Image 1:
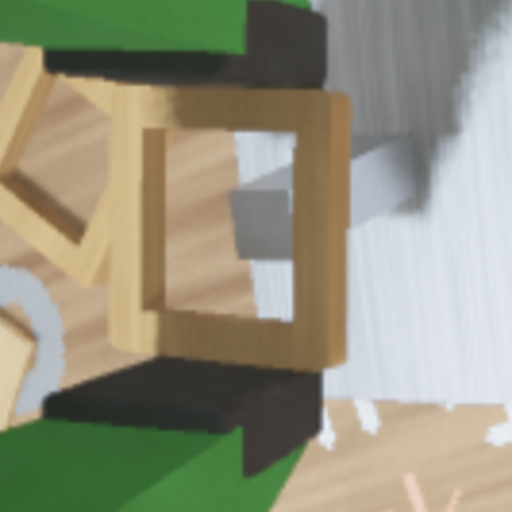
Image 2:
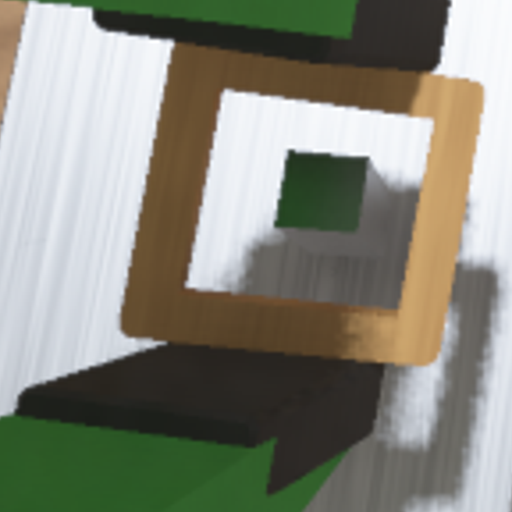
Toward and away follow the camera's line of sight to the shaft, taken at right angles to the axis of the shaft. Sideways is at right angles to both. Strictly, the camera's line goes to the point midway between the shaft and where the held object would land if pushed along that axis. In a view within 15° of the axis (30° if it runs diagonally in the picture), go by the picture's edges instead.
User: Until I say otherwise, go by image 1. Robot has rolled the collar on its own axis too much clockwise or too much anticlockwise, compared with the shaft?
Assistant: clockwise
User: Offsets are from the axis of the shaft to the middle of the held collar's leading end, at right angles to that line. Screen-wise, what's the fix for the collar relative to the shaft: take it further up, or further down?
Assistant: Take it further down on the screen.
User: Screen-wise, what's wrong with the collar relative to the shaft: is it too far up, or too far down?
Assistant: It's too far up on the screen.
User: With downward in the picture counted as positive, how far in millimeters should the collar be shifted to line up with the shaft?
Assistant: +1.4 mm
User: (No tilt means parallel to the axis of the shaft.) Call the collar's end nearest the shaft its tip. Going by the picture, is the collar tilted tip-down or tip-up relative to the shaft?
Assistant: tip-down
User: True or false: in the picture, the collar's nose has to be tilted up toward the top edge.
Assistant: True
